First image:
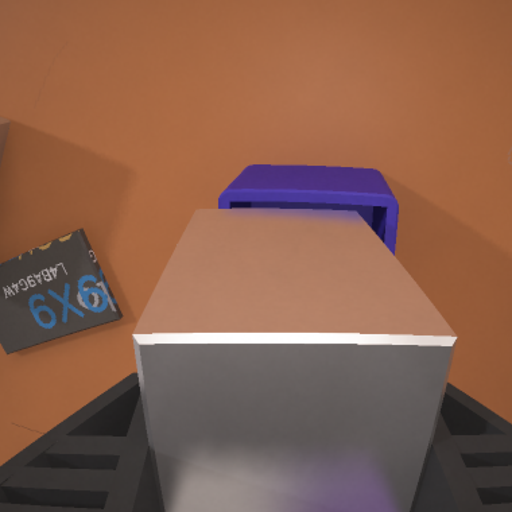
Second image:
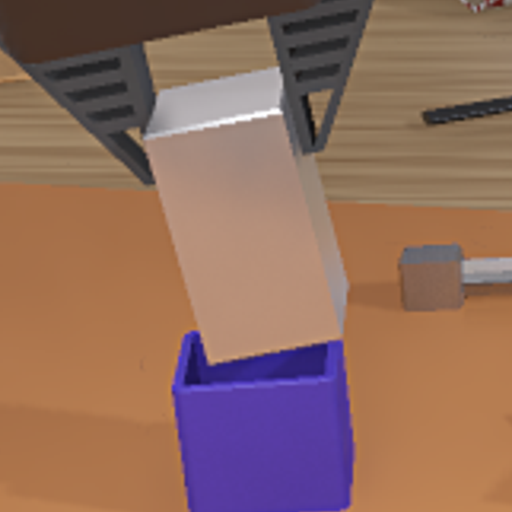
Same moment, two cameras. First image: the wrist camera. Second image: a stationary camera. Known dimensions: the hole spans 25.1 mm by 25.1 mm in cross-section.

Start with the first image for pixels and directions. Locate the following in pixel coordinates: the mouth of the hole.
(306, 274)
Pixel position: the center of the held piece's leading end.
(275, 281)
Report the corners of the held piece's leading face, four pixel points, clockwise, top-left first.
(200, 211), (351, 213), (340, 345), (206, 344)
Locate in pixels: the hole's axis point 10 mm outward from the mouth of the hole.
(303, 298)
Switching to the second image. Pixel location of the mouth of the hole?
(257, 354)
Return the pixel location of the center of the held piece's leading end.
(280, 326)
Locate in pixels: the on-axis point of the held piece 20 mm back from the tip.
(252, 224)
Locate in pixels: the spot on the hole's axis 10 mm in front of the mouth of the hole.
(251, 302)
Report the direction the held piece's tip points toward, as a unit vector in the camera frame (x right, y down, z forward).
[0.19, 0.86, 0.48]
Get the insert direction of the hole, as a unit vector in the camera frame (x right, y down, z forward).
[0.05, 0.89, 0.45]
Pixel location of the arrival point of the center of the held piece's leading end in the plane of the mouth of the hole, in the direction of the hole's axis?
(284, 353)
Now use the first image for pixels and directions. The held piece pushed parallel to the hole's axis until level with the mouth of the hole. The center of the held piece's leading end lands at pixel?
(278, 269)
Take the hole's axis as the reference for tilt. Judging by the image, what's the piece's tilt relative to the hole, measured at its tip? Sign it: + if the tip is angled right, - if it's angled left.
-7°
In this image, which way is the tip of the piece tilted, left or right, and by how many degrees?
Left, 7 degrees
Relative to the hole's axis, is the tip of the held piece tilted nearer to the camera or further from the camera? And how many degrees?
further, 3°
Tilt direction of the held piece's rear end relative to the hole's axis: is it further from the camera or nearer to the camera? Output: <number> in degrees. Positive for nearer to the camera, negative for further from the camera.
3
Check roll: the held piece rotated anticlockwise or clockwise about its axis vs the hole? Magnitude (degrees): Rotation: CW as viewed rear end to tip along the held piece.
clockwise, 1°
